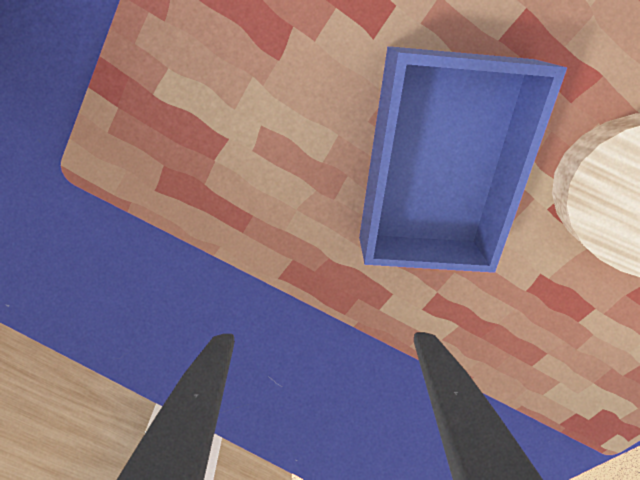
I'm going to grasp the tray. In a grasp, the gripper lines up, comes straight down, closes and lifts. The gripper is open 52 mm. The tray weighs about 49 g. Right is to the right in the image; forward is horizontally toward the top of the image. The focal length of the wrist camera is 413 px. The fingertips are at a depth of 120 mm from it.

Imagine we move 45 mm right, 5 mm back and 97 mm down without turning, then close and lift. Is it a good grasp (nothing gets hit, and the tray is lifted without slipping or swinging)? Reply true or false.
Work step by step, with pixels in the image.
Open fingertips: [357, 209] and [461, 208]
Their height above the table: 21 mm
Way in: clear.
The fingers overlap it by 7 mm from their tips.
Width at the pads: 3 mm
Once gripped, the pads press on it head-on.
Weight: about 49 g
Center of mass: [442, 164], 39 mm horizontally from the middle of where it's gripped
The pads can hold that.
Answer: true
